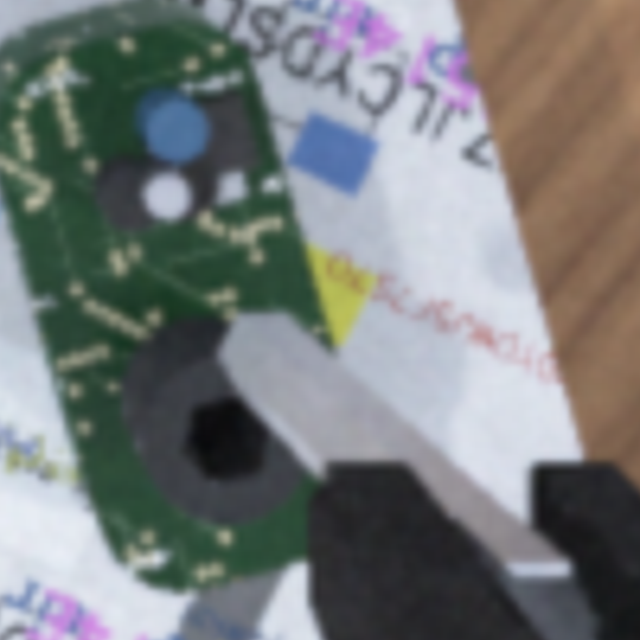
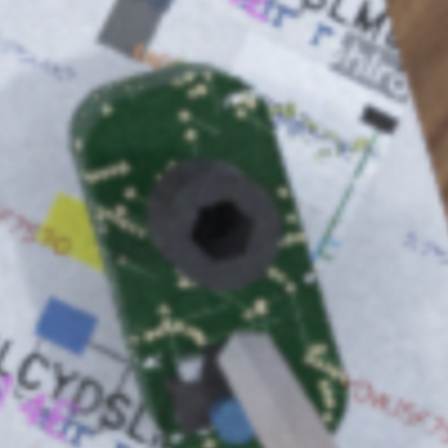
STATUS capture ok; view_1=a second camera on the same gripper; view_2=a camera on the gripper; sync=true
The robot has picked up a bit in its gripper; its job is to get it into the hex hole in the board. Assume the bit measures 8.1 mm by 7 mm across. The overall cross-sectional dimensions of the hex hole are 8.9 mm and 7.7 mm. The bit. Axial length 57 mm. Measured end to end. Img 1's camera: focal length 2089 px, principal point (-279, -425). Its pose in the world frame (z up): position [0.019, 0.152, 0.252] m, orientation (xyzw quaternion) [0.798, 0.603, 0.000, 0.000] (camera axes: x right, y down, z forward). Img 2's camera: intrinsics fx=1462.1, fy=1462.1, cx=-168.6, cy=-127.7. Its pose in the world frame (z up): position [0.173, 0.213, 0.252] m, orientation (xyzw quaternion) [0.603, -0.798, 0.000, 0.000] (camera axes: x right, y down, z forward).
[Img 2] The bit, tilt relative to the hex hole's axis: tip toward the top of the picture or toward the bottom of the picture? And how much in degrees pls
up, 4 deg
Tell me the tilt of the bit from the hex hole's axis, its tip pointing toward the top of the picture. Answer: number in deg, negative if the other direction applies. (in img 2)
4
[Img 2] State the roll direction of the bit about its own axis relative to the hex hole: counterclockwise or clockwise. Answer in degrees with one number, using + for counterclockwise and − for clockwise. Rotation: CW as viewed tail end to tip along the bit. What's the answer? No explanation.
-16
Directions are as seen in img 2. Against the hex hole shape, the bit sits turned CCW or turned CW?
CW
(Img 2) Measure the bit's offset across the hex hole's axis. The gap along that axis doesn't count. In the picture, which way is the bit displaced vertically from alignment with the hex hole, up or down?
Down
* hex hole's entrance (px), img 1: (227, 440)
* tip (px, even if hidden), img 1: (260, 351)
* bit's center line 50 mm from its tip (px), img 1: (495, 579)
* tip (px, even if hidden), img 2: (248, 358)
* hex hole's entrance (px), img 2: (222, 231)
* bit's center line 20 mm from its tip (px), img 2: (289, 429)
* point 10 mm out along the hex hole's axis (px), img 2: (243, 250)
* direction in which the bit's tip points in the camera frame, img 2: [0.05, -0.07, 1.00]
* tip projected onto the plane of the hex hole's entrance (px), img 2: (222, 328)
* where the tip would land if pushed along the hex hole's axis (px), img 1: (227, 303)
